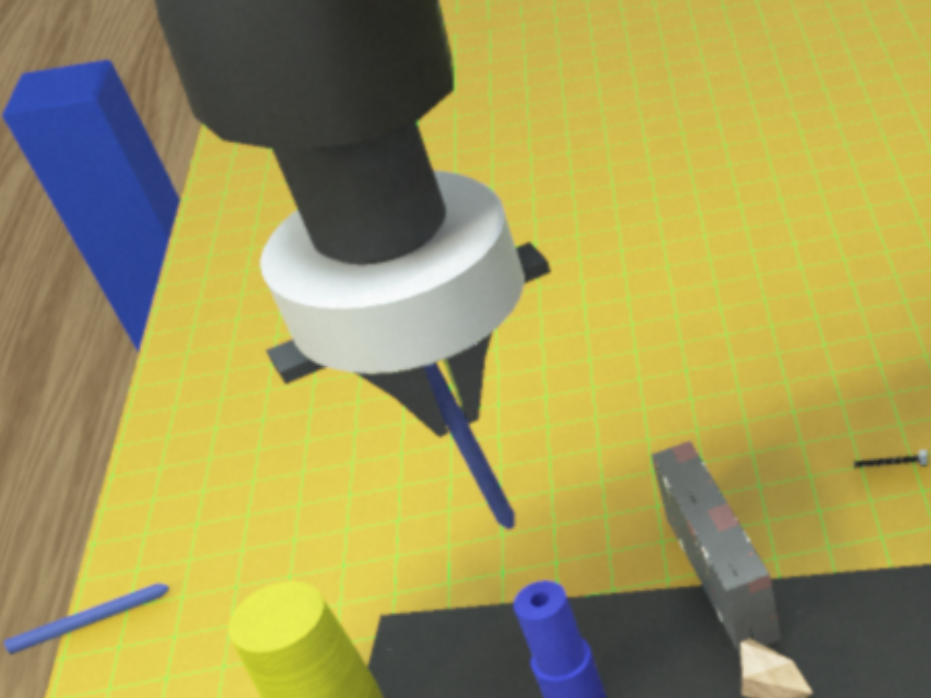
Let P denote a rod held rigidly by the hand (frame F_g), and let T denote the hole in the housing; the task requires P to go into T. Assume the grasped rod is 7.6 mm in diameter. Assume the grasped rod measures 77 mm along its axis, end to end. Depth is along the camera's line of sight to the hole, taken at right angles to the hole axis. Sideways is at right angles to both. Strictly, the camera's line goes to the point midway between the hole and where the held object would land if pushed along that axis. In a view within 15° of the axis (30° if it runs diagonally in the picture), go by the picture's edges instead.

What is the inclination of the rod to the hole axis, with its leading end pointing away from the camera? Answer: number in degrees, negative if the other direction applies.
-9
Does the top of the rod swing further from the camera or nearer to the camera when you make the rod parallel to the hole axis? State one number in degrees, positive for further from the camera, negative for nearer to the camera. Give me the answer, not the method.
-9
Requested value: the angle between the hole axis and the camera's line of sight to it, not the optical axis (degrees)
45 deg
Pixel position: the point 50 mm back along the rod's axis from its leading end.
(457,424)
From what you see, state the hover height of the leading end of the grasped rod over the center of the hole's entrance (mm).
42 mm
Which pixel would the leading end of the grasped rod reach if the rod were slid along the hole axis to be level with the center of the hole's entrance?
(537,599)
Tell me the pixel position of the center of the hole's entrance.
(539,599)
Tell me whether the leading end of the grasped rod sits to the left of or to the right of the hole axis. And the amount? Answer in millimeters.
Left, 1 mm
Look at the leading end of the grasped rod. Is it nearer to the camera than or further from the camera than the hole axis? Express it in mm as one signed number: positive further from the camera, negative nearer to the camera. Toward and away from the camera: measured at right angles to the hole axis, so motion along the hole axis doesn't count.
+1
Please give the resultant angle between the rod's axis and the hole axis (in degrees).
10 deg
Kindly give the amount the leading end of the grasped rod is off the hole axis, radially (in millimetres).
1 mm
